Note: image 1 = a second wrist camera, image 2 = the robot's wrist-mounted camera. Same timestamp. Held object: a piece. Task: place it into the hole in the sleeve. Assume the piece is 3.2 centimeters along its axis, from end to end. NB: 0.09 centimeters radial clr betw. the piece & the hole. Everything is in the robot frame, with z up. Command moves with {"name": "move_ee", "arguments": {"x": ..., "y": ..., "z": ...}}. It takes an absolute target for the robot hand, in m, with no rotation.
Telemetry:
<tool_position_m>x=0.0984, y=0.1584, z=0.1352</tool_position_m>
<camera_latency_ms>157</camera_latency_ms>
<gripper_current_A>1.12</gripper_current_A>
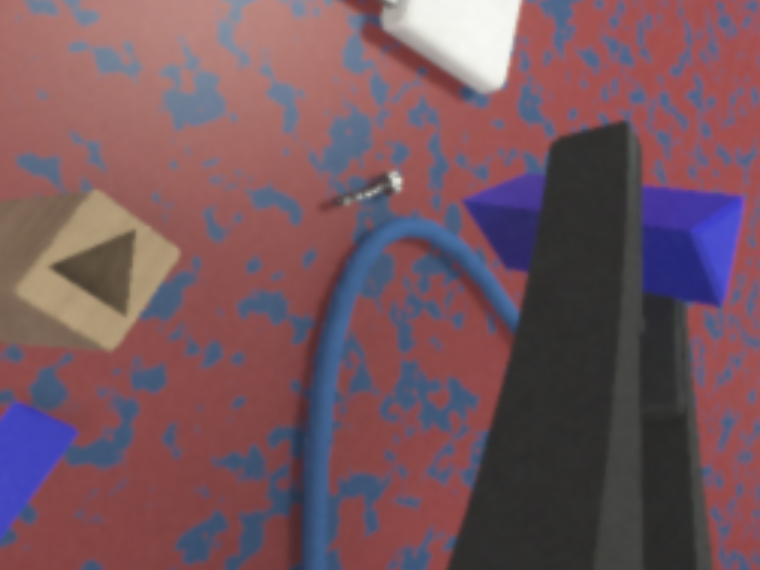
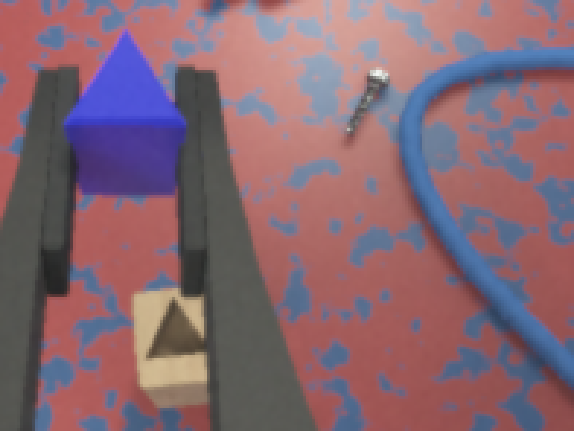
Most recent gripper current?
1.12 A
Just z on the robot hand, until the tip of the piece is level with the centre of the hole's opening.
{"name": "move_ee", "arguments": {"x": 0.0984, "y": 0.1584, "z": 0.0496}}
